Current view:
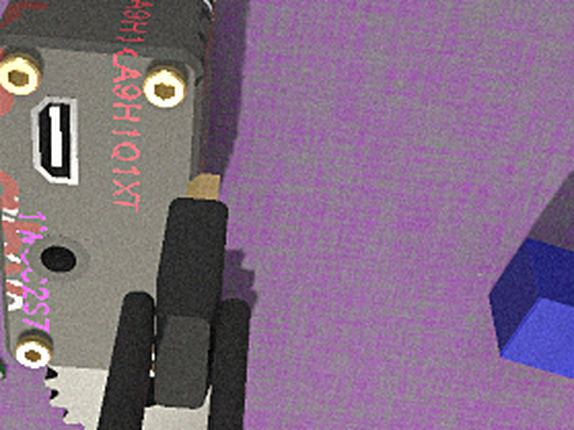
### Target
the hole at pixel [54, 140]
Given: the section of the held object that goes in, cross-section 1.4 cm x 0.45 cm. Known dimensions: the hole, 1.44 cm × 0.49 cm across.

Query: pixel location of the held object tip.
(201, 211)

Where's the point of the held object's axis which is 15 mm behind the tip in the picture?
(192, 283)

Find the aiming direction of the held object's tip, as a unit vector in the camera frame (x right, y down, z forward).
[0.02, -0.55, 0.84]

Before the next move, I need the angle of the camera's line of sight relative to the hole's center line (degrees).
38

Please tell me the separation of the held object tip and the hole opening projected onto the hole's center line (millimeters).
15

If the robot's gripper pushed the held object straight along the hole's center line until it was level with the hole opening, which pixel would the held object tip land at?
(209, 149)

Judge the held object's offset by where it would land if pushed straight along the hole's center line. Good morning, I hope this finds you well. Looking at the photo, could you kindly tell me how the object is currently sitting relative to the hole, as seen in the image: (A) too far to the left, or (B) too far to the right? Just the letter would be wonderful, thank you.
B

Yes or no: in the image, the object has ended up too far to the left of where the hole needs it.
No
